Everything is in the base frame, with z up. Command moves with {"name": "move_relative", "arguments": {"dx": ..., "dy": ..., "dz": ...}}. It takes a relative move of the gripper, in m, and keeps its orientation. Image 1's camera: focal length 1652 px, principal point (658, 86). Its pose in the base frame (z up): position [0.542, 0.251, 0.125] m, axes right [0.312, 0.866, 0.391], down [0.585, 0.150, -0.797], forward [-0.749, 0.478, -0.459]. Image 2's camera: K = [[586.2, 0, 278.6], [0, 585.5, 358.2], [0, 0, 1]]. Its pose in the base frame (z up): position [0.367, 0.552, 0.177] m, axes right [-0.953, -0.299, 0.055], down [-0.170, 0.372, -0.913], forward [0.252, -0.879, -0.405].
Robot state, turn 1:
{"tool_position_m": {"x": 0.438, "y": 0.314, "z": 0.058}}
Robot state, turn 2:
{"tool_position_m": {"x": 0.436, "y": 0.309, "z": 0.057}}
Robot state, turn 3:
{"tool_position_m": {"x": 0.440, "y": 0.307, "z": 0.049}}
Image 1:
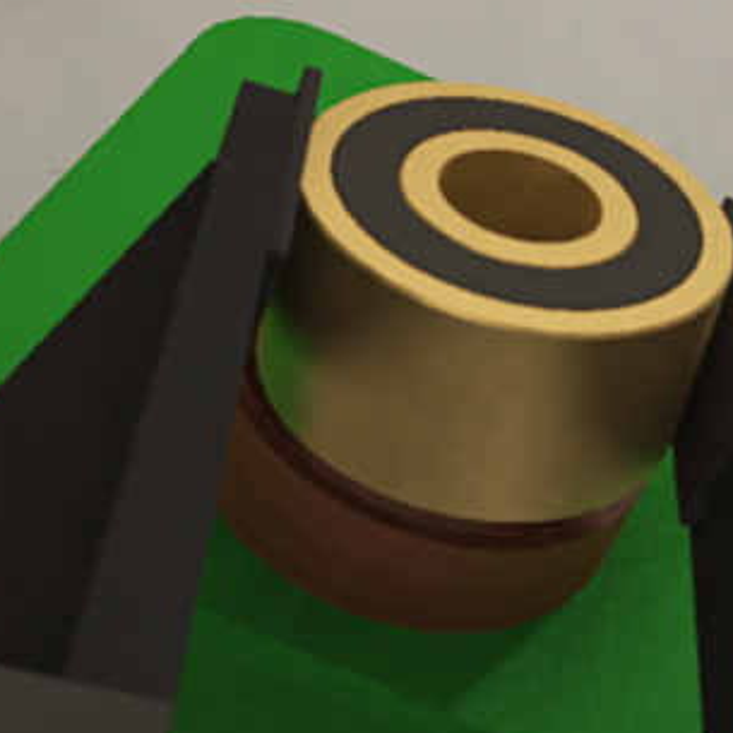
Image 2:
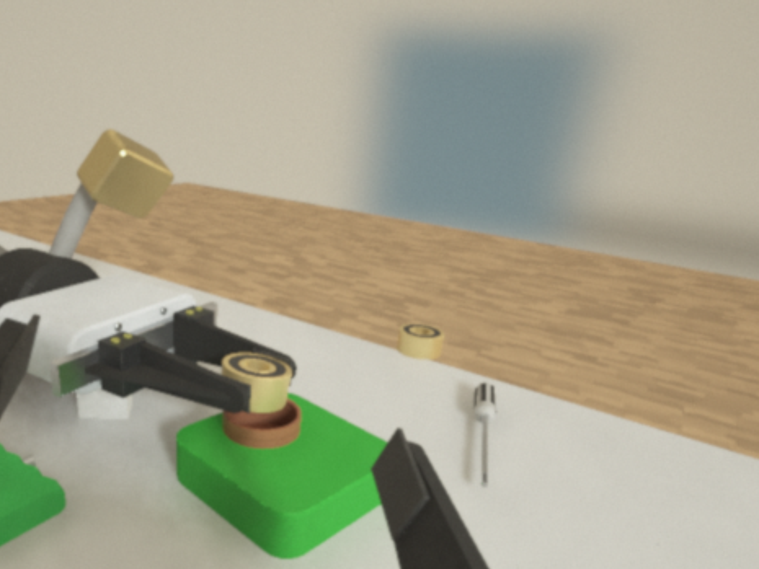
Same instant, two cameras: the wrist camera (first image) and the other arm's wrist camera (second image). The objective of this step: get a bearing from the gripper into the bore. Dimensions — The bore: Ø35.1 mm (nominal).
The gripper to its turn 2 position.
{"name": "move_relative", "arguments": {"dx": -0.004, "dy": 0.002, "dz": 0.008}}
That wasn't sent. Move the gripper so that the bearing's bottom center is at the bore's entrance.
{"name": "move_relative", "arguments": {"dx": -0.006, "dy": 0.001, "dz": -0.006}}
